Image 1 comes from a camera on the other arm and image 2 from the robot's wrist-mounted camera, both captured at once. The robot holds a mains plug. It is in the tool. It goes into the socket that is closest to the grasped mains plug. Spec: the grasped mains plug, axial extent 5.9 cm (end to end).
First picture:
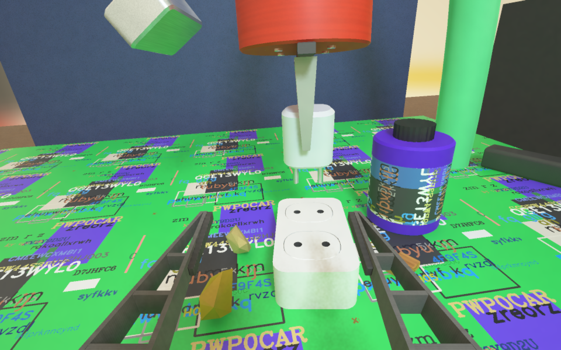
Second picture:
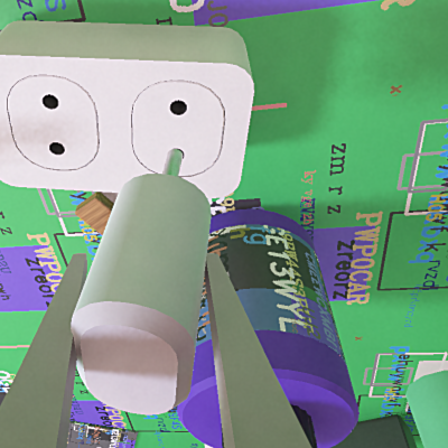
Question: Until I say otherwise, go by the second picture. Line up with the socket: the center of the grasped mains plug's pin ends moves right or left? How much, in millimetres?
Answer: 0.0 mm
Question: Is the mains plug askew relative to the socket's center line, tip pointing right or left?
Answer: right
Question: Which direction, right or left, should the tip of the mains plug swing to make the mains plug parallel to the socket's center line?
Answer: left
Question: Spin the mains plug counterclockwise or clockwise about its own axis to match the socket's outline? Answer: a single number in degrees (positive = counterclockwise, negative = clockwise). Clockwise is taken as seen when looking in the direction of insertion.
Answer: 0
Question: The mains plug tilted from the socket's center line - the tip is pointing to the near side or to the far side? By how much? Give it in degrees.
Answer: 0°
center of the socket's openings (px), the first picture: [308, 211]
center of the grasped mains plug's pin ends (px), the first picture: [308, 182]
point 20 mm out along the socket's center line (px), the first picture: [308, 189]
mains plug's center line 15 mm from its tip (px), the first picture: [308, 165]
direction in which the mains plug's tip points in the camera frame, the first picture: [0.05, 0.87, 0.50]
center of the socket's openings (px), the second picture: [177, 132]
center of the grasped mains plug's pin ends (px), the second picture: [174, 180]
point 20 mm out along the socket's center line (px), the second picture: [174, 168]
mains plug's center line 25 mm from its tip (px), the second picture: [159, 243]
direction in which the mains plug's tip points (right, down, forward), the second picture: [0.19, -0.58, 0.79]
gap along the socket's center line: 26.5 mm
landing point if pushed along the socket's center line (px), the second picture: [177, 131]
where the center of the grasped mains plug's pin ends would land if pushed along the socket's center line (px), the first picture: [308, 211]
